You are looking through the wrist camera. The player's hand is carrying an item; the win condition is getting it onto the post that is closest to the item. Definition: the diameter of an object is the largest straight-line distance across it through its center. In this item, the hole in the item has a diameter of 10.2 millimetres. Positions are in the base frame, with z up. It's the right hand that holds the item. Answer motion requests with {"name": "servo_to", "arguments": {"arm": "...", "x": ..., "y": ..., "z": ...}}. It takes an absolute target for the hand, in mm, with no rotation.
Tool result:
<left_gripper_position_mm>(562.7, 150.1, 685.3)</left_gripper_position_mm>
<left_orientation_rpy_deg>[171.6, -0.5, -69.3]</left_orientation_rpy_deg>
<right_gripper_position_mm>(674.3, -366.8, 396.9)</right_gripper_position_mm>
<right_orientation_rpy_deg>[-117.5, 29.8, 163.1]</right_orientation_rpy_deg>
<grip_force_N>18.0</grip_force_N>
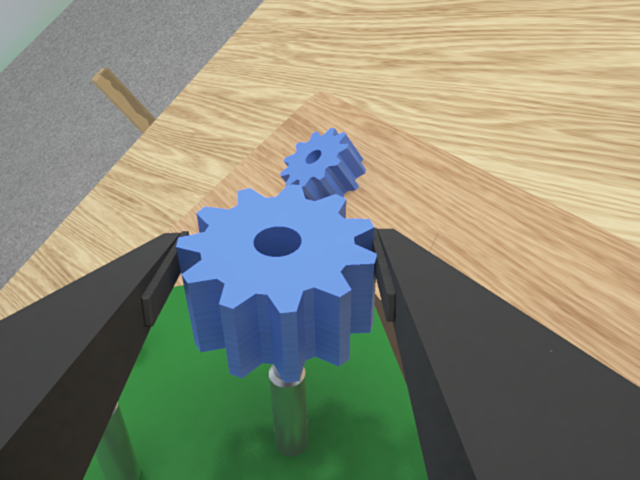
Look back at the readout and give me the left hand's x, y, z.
(562.7, 150.1, 685.3)
